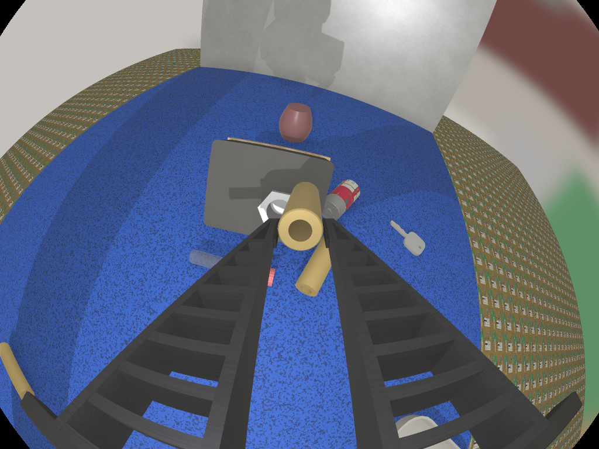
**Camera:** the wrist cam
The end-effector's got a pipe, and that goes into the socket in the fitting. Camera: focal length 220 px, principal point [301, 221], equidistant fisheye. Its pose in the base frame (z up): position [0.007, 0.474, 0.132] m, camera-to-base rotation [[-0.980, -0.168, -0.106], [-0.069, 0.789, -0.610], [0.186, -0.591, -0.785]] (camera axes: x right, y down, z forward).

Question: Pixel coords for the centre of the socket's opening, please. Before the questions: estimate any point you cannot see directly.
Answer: [279, 212]
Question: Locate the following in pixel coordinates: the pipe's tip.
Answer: [305, 195]
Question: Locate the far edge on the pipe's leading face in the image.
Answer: [303, 208]
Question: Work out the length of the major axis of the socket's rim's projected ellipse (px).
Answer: 26 px
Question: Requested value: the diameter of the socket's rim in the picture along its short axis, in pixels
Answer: 25 px
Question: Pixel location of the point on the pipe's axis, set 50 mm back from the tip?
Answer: [302, 216]
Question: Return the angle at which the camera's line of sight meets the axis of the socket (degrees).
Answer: 19°
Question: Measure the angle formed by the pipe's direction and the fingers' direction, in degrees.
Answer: 6°
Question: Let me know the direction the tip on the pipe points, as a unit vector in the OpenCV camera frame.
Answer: [0.05, -0.34, 0.94]
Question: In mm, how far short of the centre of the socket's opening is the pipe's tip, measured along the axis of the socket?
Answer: 4.5 mm
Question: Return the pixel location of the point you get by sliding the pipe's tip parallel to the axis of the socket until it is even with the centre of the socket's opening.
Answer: [305, 193]
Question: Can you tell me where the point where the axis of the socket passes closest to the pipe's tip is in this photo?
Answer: [278, 213]
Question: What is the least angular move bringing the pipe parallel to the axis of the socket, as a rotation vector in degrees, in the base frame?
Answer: [0, -2, 2]
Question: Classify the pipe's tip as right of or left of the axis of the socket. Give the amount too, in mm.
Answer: Right, 17.6 mm
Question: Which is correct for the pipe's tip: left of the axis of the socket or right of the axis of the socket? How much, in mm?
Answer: Right, 17.6 mm
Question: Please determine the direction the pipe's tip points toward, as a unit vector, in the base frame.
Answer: [-0.09, -0.84, -0.53]
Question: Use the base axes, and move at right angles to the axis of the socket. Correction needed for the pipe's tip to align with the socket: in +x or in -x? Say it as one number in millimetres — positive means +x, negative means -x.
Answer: 16.9
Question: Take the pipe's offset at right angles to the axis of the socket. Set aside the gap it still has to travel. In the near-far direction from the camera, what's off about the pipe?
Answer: It's too near the camera.
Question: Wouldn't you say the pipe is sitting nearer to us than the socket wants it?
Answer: Yes
